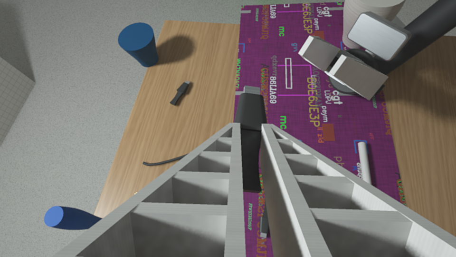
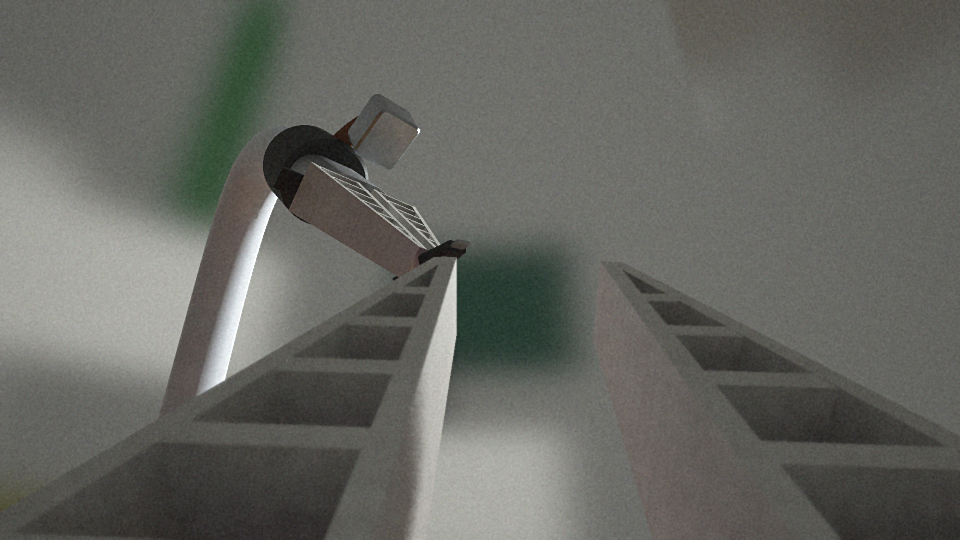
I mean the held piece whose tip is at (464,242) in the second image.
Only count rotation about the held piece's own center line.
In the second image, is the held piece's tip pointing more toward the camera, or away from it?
Toward

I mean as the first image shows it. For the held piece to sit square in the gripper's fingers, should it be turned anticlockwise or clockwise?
Anticlockwise

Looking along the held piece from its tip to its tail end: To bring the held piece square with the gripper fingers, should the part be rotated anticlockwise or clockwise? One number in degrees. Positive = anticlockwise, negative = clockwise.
-9.3

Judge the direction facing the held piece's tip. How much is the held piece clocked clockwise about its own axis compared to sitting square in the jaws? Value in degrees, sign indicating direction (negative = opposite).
-9.3
